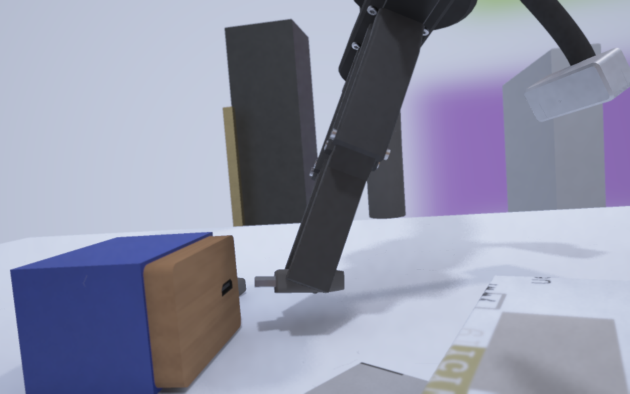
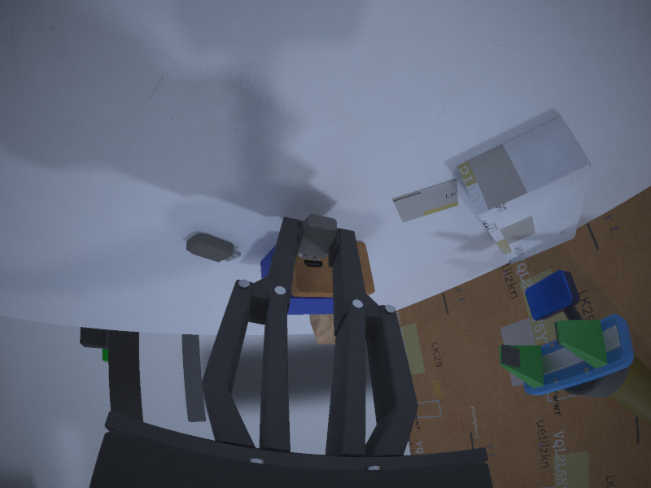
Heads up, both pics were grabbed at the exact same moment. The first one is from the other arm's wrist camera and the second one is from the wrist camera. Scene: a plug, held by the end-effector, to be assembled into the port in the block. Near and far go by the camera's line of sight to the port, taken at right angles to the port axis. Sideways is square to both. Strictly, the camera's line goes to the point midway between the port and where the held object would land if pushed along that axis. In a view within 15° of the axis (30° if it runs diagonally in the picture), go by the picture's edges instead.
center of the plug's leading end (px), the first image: (254, 281)
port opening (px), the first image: (227, 286)
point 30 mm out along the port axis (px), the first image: (297, 284)
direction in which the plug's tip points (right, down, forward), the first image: [-0.99, -0.01, -0.15]
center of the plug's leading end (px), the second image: (309, 256)
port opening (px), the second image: (313, 263)
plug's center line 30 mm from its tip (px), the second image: (319, 230)
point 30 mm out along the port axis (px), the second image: (337, 245)
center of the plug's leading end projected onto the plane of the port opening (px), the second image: (302, 262)
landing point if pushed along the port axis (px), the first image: (233, 282)
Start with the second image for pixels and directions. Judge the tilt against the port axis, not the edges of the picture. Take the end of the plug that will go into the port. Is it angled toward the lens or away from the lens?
Away from the lens
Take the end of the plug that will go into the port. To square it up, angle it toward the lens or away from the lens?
Toward the lens
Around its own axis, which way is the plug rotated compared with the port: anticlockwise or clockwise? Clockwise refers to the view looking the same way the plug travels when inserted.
clockwise
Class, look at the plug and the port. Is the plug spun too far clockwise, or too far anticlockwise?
clockwise
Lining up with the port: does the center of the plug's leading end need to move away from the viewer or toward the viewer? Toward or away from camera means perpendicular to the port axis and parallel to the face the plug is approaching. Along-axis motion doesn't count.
away
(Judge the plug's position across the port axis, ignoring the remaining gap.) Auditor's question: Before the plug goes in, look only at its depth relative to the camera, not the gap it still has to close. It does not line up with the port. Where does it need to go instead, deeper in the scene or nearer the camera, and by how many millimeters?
Deeper in the scene, 6.6 mm
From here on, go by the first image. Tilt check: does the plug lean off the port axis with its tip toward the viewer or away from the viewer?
toward
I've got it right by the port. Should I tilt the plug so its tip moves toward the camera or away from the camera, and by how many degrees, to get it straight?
Tip away from the camera, 17°
